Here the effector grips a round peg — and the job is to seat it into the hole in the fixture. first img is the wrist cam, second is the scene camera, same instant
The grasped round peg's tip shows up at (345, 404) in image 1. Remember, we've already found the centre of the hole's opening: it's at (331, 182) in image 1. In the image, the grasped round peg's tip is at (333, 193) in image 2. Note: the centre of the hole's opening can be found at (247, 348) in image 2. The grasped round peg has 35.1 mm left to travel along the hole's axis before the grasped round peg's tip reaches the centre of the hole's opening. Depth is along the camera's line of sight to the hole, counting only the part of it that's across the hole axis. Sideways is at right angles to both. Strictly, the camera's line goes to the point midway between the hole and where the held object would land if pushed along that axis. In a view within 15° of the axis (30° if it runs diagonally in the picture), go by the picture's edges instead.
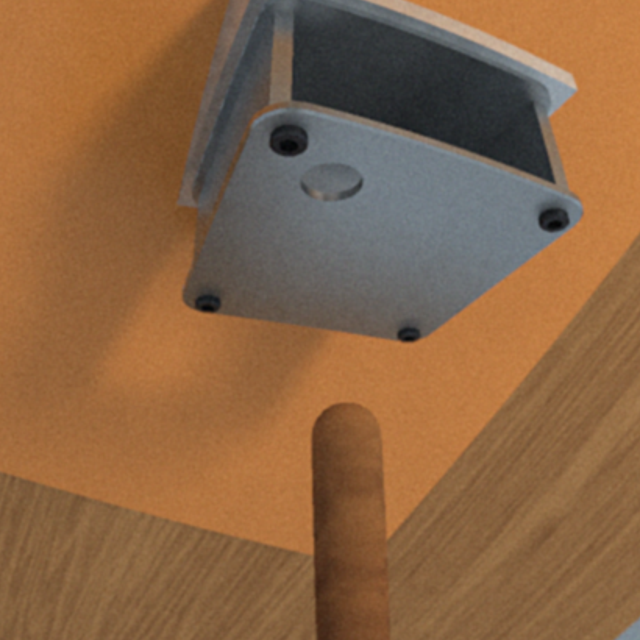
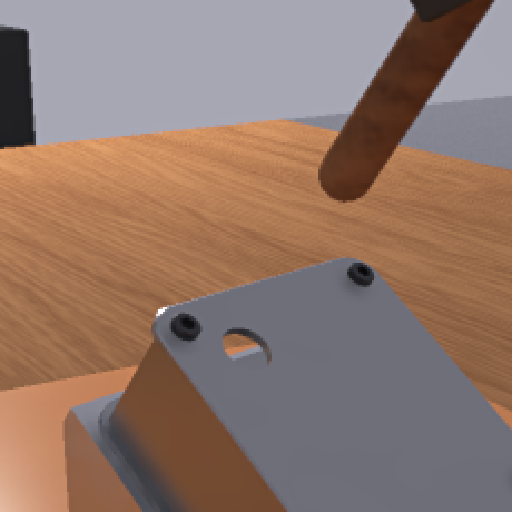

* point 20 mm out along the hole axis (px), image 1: (335, 300)
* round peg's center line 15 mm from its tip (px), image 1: (349, 529)
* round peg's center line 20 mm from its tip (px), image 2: (397, 94)
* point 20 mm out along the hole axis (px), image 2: (298, 269)
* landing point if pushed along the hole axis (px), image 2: (240, 339)
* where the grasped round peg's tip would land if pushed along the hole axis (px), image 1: (337, 174)
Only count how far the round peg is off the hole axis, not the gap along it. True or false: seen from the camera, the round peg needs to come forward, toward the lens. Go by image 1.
False
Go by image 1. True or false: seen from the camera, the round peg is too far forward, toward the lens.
True
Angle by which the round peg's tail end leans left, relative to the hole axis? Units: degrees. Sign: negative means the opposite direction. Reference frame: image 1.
0
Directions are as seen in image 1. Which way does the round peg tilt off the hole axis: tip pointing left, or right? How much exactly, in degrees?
0 deg
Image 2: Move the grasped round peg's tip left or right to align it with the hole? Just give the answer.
right
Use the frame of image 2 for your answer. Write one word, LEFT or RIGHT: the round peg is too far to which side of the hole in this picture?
LEFT
